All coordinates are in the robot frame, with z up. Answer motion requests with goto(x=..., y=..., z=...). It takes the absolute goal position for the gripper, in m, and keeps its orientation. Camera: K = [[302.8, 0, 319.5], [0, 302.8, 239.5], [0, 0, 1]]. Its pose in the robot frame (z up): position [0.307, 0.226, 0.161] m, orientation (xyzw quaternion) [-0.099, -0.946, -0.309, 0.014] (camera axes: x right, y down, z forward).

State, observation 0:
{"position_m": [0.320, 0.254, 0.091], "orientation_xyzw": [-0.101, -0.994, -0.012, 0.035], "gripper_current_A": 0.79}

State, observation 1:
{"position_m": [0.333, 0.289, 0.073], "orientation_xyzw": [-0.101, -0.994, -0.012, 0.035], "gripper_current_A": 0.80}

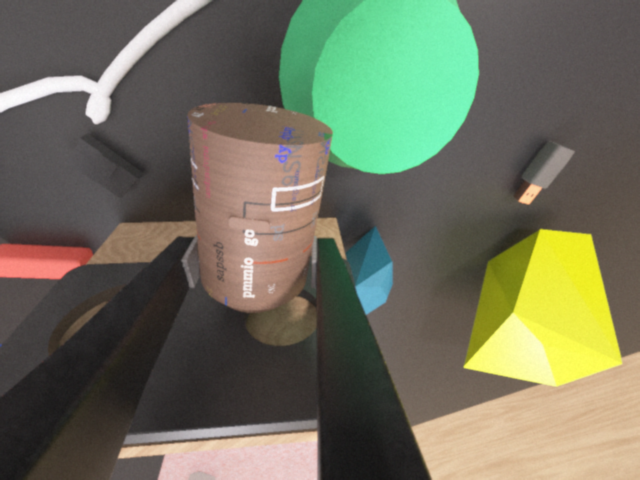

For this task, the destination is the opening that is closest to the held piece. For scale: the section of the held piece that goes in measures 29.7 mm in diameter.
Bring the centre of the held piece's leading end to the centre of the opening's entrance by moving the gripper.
goto(x=0.326, y=0.303, z=0.077)
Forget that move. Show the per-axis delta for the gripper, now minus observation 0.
[0.013, 0.035, -0.018]
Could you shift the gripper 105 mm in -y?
goto(x=0.333, y=0.184, z=0.073)
